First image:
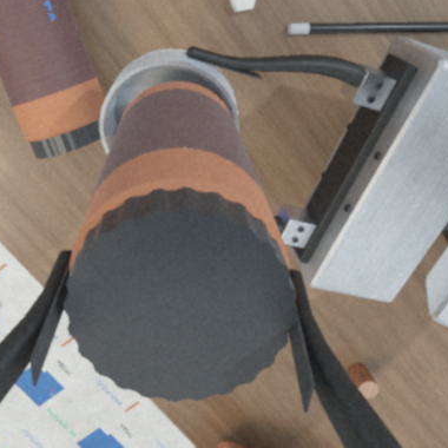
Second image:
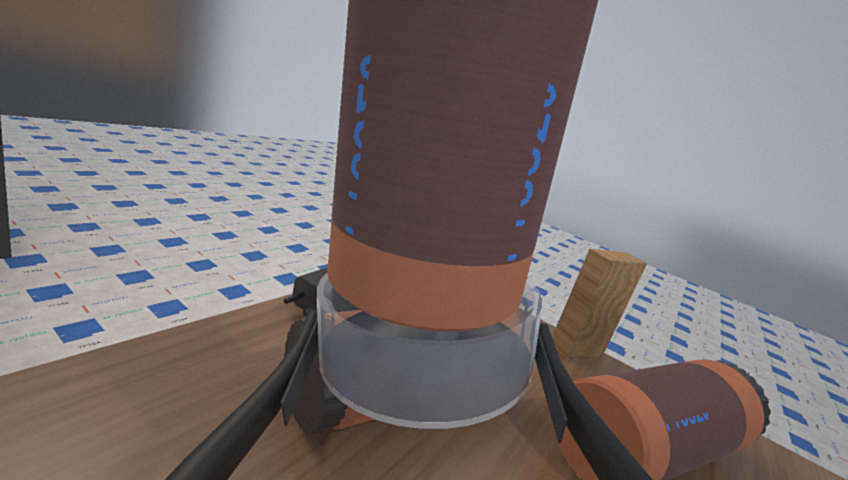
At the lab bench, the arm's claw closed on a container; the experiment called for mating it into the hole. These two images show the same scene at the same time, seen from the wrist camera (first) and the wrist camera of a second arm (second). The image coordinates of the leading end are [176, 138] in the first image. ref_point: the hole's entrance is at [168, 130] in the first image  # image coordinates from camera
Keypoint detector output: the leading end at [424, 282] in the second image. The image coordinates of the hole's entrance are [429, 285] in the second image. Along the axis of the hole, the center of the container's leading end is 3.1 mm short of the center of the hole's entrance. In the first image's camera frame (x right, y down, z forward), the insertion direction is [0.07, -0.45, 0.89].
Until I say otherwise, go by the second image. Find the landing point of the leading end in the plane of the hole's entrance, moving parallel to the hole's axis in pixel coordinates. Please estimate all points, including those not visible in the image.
[423, 292]
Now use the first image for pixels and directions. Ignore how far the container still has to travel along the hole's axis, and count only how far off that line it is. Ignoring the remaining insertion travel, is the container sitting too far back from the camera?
Yes.
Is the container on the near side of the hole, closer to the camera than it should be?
No
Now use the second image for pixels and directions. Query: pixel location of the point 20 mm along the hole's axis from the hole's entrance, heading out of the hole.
[432, 225]
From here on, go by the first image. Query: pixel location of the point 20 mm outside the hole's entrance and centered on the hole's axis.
[165, 146]
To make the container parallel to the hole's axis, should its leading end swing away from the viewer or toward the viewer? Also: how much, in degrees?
toward, 5.8 degrees
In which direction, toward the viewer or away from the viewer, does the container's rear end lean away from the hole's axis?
toward
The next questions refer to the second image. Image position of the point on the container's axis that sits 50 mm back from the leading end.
[452, 112]
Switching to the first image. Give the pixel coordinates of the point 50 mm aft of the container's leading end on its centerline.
[177, 177]
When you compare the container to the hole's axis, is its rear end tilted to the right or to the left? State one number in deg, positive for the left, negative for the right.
-2.5
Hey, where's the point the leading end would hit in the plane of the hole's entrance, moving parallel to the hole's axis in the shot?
[177, 136]
